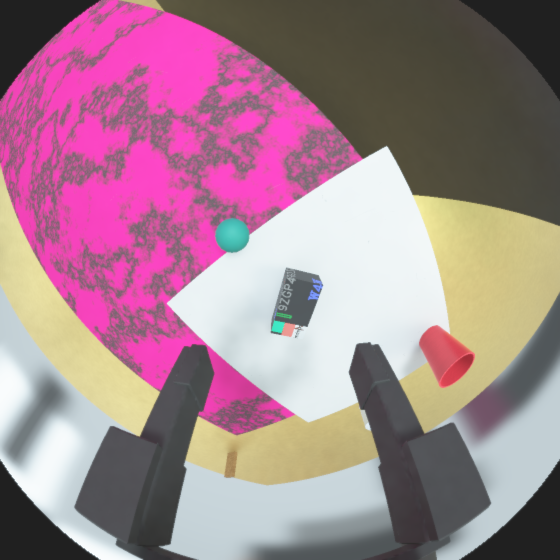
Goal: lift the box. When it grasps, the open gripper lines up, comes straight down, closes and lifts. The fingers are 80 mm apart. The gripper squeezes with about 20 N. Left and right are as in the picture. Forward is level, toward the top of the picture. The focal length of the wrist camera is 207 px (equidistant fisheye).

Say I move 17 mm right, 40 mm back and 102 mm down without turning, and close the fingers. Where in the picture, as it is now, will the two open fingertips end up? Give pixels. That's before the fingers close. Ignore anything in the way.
(258, 319) and (332, 318)

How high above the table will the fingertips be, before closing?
36 mm

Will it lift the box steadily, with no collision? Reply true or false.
false

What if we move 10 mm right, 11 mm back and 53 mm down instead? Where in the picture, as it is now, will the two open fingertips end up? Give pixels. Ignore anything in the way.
(243, 323) and (343, 321)

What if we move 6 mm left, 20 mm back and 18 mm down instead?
(215, 361) and (331, 361)

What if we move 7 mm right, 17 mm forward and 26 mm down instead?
(228, 311) and (355, 309)

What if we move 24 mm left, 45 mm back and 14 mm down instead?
(198, 385) and (302, 389)

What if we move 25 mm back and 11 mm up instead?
(215, 400) and (347, 399)

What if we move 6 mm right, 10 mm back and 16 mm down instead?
(229, 354) and (350, 351)

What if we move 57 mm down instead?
(230, 309) and (331, 308)

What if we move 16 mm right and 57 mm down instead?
(250, 309) and (350, 307)
